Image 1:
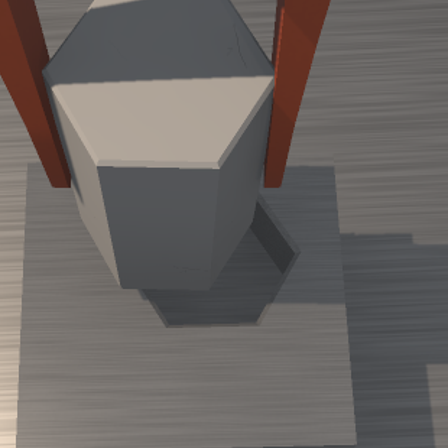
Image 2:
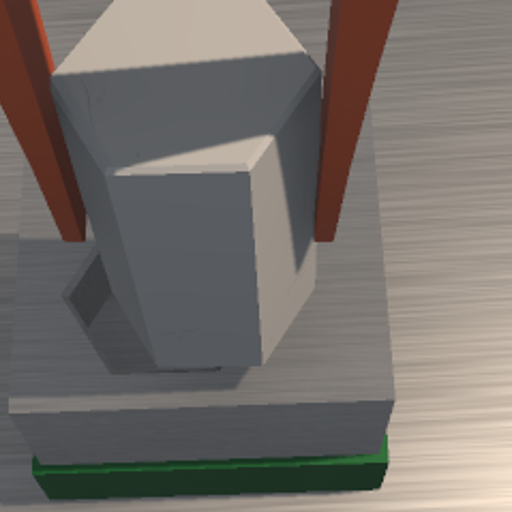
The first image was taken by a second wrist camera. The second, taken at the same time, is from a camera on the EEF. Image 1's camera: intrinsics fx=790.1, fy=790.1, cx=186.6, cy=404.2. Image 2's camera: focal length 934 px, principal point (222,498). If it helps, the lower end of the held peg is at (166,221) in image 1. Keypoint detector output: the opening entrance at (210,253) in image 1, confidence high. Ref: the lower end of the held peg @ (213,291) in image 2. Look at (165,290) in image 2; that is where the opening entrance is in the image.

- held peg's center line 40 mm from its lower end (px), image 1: (161,94)
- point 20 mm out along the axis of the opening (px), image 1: (211,201)
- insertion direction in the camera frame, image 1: [0.02, 0.28, 0.96]
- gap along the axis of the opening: 5.9 mm
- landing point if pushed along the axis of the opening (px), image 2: (215,310)
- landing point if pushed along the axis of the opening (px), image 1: (168,235)

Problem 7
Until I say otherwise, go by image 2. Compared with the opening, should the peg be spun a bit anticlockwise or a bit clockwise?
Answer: anticlockwise

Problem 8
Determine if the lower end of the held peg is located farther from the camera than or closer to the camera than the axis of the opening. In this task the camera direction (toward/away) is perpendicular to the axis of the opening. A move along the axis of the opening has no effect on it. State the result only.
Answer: closer

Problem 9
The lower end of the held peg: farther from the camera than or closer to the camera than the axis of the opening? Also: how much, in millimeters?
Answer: closer, 5.2 mm

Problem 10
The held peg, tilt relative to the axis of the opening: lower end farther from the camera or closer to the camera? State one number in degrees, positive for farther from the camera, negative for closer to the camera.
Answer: -2.9

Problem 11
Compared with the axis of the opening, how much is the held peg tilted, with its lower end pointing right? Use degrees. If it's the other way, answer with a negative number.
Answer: +1.1
